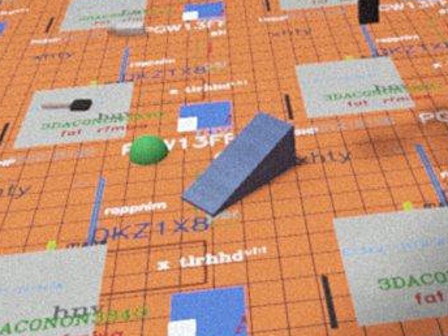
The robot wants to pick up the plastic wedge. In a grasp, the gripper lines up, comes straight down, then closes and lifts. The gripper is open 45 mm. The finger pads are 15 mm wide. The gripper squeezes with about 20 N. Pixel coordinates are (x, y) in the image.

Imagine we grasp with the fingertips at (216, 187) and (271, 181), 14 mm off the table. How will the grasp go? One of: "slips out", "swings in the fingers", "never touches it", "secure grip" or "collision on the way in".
slips out
